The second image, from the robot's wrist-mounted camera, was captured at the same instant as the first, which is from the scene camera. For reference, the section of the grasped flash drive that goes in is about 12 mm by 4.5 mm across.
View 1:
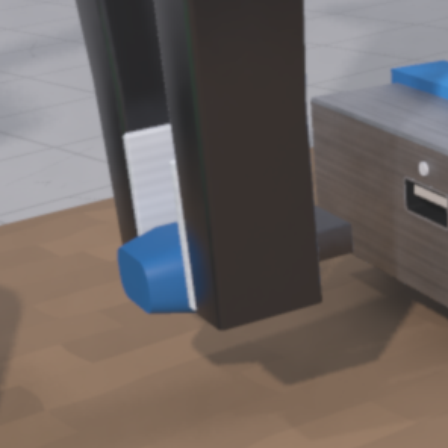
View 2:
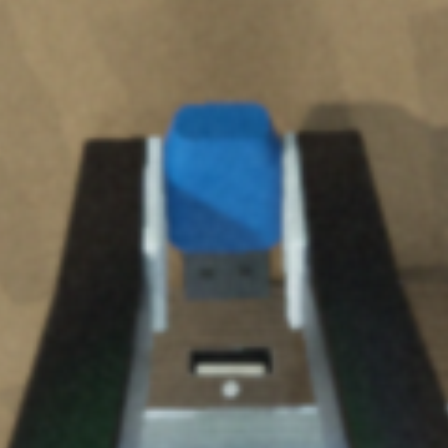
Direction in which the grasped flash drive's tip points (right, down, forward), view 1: [0.88, -0.23, 0.42]
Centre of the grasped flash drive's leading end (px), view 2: (226, 289)
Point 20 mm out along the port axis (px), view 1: (305, 228)

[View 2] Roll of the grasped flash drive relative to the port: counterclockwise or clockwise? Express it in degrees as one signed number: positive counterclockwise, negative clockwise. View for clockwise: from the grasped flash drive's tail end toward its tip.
0
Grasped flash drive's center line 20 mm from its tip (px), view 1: (206, 261)
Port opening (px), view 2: (230, 361)

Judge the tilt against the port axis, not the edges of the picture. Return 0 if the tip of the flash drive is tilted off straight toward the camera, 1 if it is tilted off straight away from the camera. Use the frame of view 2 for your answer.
0

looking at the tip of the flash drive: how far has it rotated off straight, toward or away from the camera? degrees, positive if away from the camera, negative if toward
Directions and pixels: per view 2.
-3°
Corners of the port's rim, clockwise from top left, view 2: (188, 349), (271, 347), (272, 373), (188, 375)
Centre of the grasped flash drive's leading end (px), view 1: (333, 227)
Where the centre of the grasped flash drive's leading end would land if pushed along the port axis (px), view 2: (228, 357)
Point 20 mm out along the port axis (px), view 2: (228, 272)
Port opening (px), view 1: (426, 202)
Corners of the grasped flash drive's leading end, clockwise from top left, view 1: (313, 203), (351, 222), (354, 252), (316, 232)
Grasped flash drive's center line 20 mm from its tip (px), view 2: (223, 184)

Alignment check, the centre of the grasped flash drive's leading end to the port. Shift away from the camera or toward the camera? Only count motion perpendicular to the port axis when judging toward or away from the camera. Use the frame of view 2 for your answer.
Toward
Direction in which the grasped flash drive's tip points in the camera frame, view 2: [0.06, 0.74, 0.66]
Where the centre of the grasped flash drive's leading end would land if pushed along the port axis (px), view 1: (427, 207)
